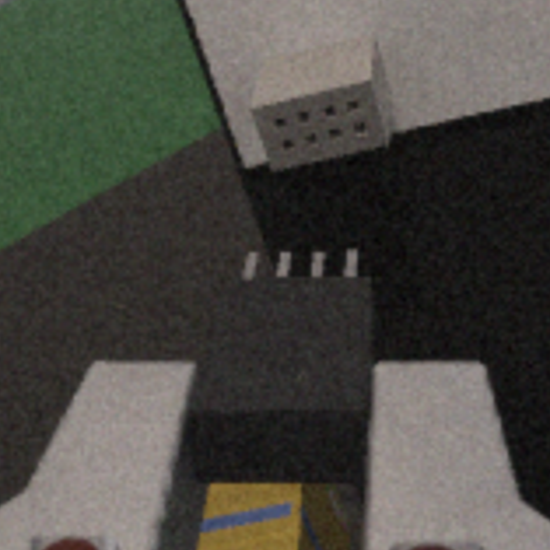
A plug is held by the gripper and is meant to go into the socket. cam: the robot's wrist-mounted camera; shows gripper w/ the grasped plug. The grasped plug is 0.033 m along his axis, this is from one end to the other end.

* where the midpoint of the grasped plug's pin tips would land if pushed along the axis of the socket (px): [329, 102]
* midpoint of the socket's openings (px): [320, 126]
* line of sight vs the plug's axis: 27°
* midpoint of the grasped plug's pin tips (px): [303, 270]
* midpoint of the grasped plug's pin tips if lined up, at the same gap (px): [292, 299]
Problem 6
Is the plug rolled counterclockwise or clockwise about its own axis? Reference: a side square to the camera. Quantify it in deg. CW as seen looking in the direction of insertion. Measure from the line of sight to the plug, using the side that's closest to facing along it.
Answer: counterclockwise, 10°
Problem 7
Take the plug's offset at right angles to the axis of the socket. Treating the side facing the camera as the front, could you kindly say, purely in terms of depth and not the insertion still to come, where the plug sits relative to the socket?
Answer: In front of it
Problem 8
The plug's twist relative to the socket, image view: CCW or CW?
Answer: CW
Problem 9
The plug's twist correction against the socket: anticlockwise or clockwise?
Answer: The twist correction is anticlockwise.
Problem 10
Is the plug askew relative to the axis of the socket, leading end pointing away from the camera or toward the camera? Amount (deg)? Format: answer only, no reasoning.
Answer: away, 6°
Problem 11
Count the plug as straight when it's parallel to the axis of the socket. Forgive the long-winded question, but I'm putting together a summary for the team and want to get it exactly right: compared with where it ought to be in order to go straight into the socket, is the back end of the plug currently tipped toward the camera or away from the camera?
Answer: Toward
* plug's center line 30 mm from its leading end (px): [282, 427]
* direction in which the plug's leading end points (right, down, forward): [-0.02, -0.46, 0.89]
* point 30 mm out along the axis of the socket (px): [301, 238]
